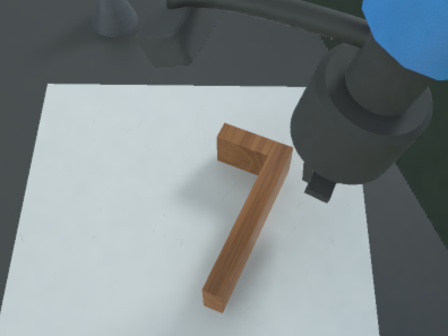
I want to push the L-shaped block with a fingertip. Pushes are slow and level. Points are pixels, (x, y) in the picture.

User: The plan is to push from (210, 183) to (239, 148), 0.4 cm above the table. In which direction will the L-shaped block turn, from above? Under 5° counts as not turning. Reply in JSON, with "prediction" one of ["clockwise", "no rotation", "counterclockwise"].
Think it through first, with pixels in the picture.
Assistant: In the picture, it goes mostly up.
The center of mass is at (248, 205). Projected to the push's height, it's at (248, 213).
The push's line passes left of the center of mass.
Pushing up, left of the center of mass, turns it clockwise.
Answer: {"prediction": "clockwise"}
